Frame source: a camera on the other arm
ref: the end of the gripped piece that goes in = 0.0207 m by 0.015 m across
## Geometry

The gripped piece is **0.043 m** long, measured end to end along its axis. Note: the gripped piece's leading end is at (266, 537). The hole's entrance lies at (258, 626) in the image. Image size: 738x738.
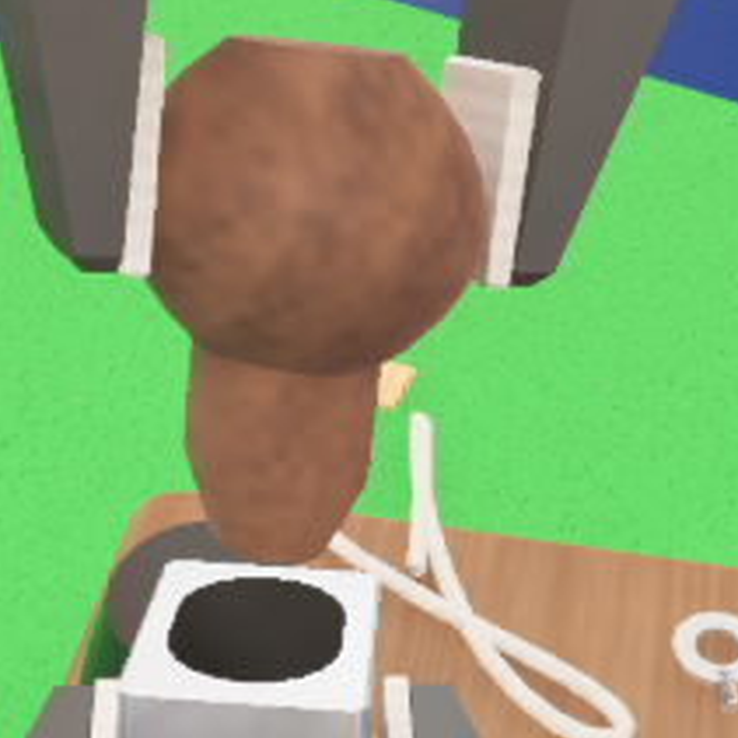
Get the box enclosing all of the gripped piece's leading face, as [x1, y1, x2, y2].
[209, 513, 323, 563]

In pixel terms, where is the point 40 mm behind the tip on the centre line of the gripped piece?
(311, 88)

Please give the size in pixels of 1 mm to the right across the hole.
10.9

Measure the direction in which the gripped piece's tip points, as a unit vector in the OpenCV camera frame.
[-0.10, 0.94, 0.34]

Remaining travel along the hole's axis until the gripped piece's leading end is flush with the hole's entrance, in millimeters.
7.3 mm

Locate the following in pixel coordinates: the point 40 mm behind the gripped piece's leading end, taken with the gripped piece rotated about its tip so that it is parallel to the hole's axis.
(278, 89)

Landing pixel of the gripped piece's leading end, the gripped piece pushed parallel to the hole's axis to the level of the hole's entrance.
(264, 608)

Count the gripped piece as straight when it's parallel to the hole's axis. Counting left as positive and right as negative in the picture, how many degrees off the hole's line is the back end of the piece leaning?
-4°

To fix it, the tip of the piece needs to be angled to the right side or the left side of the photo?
It needs to be angled to the right side.

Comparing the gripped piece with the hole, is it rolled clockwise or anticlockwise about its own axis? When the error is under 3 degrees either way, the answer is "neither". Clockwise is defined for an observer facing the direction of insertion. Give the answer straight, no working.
Anticlockwise

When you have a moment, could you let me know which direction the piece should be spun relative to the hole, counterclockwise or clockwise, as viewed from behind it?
Clockwise

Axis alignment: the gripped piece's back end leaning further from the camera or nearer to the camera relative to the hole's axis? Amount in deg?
Further, 4 degrees

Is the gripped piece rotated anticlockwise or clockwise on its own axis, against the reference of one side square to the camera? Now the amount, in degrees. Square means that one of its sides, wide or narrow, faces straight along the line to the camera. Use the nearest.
Anticlockwise, 21 degrees

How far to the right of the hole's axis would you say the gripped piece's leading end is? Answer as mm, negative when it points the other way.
0.5

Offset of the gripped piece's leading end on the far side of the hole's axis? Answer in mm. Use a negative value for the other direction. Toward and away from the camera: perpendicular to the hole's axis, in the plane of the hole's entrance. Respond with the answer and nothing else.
3.8

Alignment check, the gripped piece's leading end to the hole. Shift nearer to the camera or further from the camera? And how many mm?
Nearer, 3.8 mm
